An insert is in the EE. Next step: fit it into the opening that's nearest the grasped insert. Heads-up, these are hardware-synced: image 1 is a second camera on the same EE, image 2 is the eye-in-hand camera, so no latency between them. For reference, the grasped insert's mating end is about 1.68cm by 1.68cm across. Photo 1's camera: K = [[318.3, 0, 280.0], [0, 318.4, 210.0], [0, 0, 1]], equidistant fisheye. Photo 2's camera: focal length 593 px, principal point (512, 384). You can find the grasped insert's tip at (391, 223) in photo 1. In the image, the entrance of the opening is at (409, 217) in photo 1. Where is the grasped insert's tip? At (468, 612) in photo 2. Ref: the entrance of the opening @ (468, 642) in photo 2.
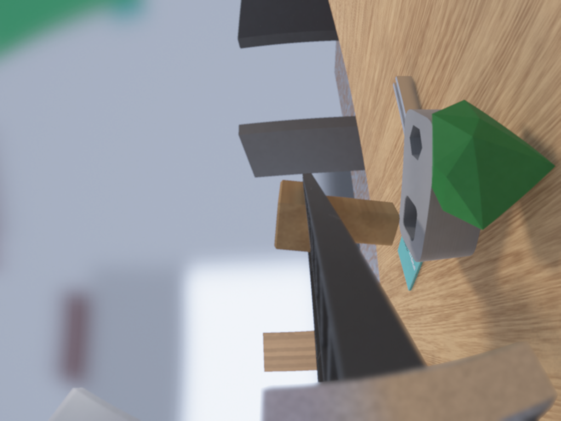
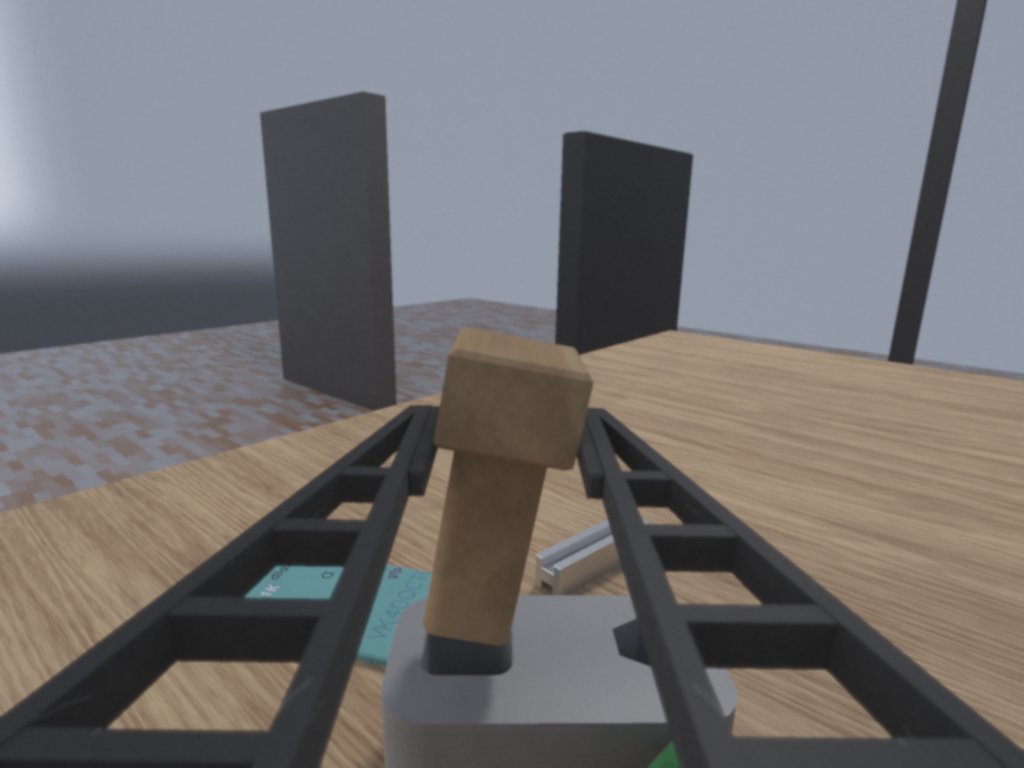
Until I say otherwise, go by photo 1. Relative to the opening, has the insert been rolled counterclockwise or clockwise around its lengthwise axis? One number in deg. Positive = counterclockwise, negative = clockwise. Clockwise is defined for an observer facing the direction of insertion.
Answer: -1
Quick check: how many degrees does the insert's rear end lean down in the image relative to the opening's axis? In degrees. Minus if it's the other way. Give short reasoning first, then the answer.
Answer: Tip at (391, 223)
50 mm back along its center line: (287, 214)
If it were straight, that would be at (287, 231)
The difference has a component of 16.7 px up in the image
At about 2.15 px/mm, that's 16.7 / 2.15 = 7.8 mm
Its rear end leans asin(7.8 / 50) = 9° that way, so its tip points down in the image
So: -9
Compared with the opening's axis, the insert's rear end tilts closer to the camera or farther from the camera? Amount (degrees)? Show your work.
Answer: If it were straight, the insert would be seen about 75° from end-on
It's seen about 70° from end-on
Its rear end leans 75 - 70 = 5° closer to the camera, so its tip points farther from the camera
So: closer, 5°
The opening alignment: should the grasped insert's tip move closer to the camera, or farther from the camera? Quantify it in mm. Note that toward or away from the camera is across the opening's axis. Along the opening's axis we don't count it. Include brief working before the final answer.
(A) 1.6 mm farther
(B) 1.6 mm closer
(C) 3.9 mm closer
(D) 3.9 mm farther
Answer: Photo 1: tip at (391, 223), opening at (409, 217)
Photo 2: tip at (468, 612), opening at (468, 642)
Let g be the gap along the axis, d the offset away from photo 1's camera, and s the offset downward in photo 1
s ≈ 2.2 mm
In photo 1 it looks 8.9 mm out along the axis: 0.95 g + 0.32 d = 8.9
In photo 2 it looks -0.1 mm across the axis (right is positive): -0.47 d - 0.88 s = -0.1
Solving: g = 10.7 mm, d = -3.9 mm
So: D
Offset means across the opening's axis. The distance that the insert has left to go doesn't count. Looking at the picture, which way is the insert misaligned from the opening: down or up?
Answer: Down
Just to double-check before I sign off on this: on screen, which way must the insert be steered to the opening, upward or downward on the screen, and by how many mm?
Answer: Upward, 2.2 mm
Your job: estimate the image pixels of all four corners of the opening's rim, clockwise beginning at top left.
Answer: (405, 193), (417, 210), (413, 243), (402, 224)
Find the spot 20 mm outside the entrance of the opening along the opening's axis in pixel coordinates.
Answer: (371, 220)
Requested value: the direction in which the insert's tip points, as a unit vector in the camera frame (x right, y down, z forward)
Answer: [1.00, 0.09, -0.01]
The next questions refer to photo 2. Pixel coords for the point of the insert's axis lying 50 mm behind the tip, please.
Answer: (516, 373)
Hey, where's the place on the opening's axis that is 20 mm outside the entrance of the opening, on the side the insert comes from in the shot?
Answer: (468, 558)
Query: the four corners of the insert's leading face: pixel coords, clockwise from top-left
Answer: (432, 581), (509, 593), (509, 647), (420, 632)
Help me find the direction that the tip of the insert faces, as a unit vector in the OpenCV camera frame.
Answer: [-0.19, 0.95, 0.25]
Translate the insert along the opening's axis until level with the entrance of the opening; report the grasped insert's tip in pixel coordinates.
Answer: (468, 656)
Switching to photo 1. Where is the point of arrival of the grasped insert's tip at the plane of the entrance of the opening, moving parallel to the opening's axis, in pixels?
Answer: (412, 222)
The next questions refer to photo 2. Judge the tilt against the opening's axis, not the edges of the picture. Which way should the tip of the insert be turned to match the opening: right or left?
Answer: Right
